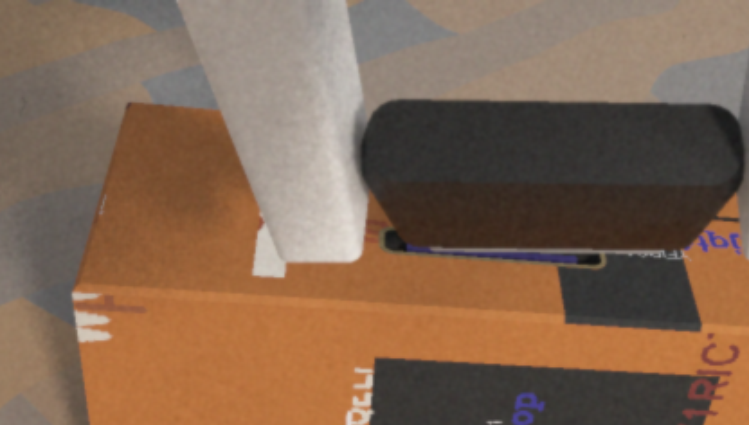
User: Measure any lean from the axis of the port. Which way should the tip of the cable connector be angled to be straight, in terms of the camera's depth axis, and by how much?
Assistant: Toward the camera, 46°
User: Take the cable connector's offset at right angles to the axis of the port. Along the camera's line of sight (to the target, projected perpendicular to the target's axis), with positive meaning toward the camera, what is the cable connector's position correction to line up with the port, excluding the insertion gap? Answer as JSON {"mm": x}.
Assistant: {"mm": -11.3}
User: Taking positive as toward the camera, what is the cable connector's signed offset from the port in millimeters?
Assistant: +11.3 mm
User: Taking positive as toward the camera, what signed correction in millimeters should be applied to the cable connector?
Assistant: -11.3 mm
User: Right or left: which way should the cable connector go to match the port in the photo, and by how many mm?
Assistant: Left, 6.1 mm
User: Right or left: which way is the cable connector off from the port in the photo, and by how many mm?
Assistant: Right, 6.1 mm
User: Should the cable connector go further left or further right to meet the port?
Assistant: left
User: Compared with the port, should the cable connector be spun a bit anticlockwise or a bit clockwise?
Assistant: anticlockwise
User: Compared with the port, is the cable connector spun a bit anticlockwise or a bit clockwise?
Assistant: clockwise
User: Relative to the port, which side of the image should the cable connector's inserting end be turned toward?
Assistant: Left
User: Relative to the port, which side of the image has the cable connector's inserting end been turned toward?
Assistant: Right
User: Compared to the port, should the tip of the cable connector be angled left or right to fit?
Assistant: Left.
